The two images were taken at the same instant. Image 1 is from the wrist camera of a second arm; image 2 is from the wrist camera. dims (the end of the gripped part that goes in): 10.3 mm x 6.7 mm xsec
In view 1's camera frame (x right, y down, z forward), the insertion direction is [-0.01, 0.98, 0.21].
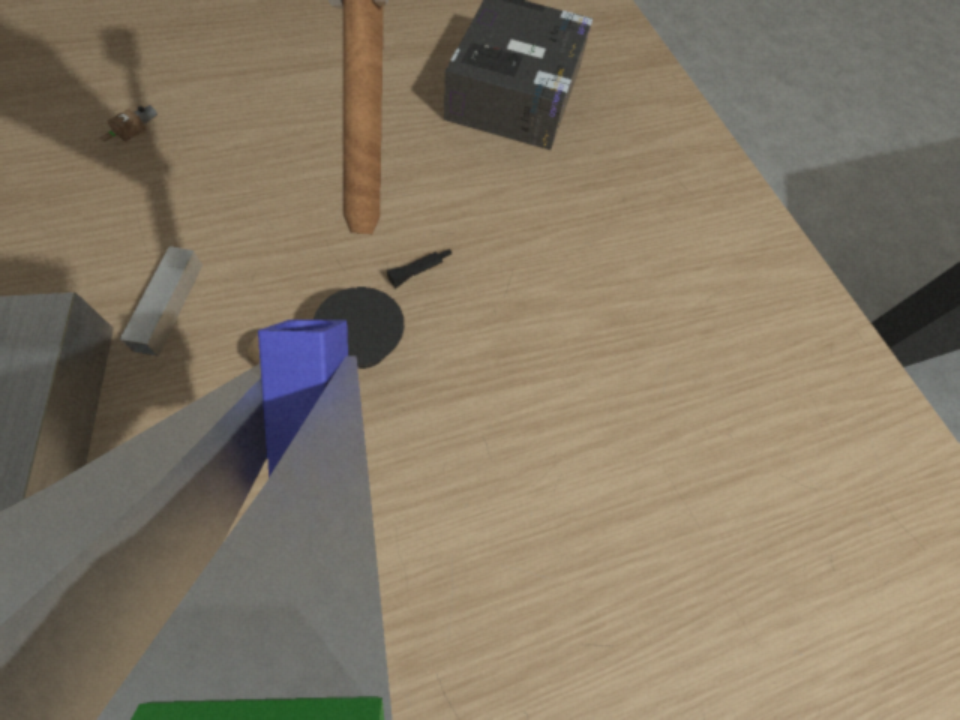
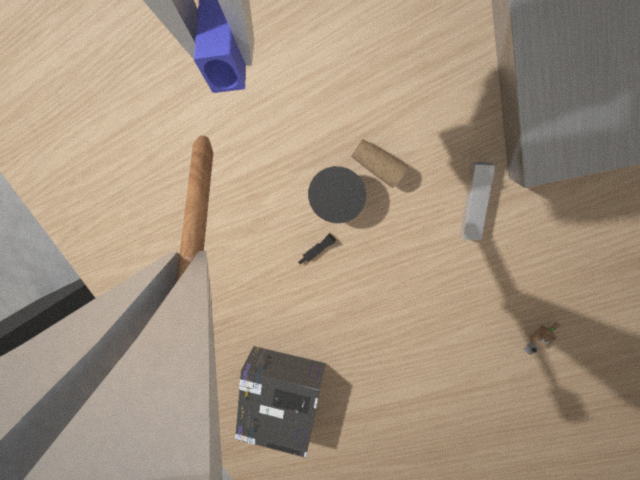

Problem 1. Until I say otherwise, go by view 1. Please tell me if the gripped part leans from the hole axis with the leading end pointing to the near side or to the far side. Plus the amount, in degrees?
1° to the far side
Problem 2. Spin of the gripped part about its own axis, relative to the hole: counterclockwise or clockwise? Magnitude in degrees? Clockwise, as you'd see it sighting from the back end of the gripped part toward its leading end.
11° clockwise
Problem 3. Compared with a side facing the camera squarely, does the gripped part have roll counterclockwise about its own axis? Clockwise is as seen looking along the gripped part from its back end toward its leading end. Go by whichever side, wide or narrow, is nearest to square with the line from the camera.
No
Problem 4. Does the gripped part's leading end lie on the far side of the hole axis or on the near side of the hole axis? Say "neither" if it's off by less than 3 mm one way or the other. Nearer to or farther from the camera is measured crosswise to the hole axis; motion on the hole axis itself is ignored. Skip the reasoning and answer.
Far side
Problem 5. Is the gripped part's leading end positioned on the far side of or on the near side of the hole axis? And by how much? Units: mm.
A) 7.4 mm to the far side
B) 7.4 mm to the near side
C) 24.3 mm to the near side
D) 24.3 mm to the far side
A
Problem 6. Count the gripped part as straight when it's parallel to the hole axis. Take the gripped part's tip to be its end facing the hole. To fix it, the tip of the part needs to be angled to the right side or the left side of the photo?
It needs to be angled to the right side.
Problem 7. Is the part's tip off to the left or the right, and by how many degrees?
The left, 2°
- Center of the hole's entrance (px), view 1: (305,325)
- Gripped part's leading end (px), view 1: (361,233)
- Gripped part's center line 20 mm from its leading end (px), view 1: (362,140)
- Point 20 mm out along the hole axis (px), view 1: (299,229)
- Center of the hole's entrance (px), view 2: (221,75)
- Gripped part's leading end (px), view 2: (204,140)
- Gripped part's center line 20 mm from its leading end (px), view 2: (199,187)
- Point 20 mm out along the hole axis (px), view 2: (218,120)
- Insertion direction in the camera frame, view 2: [-0.05, -0.95, 0.31]
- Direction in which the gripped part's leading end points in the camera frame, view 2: [0.00, -0.95, 0.31]
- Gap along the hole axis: 19.6 mm
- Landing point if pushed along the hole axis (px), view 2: (207,98)
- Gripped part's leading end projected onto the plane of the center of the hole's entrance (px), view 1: (364,319)
